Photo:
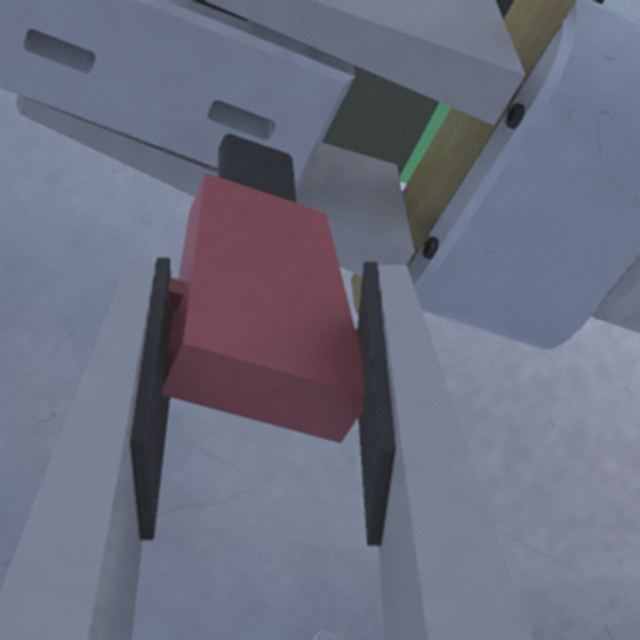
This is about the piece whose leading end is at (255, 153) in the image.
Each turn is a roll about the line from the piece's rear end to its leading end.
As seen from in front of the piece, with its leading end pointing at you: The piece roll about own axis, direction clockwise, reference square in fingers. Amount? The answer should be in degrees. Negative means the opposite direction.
-21
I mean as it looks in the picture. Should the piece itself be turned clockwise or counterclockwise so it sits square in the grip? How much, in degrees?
21° counterclockwise
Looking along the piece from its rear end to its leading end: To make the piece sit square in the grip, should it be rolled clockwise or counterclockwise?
counterclockwise
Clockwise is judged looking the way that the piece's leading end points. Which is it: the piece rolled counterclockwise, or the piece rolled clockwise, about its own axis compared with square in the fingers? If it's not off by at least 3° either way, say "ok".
clockwise
